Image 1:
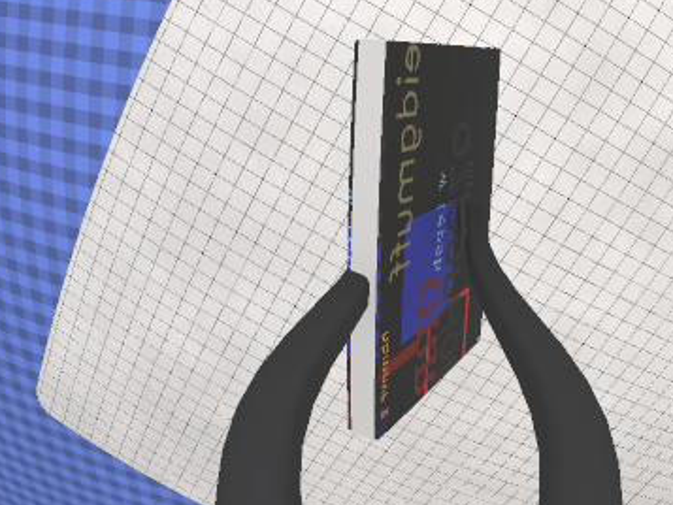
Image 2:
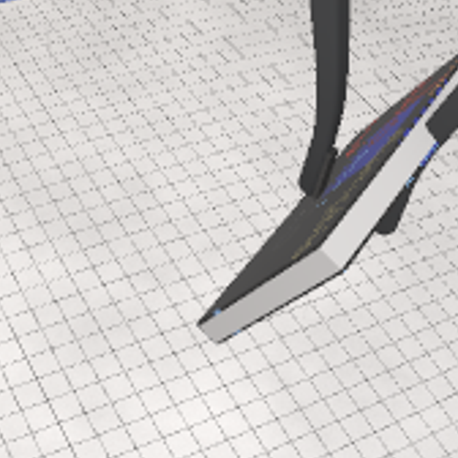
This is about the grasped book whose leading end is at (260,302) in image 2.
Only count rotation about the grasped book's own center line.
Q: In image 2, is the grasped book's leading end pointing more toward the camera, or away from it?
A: Toward
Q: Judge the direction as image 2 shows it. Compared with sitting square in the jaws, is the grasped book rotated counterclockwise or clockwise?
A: Clockwise
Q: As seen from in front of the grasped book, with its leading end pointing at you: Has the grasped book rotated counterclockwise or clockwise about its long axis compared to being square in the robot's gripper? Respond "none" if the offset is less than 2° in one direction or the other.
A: Clockwise
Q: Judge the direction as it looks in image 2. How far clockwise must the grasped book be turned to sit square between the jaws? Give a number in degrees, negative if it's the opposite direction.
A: -26
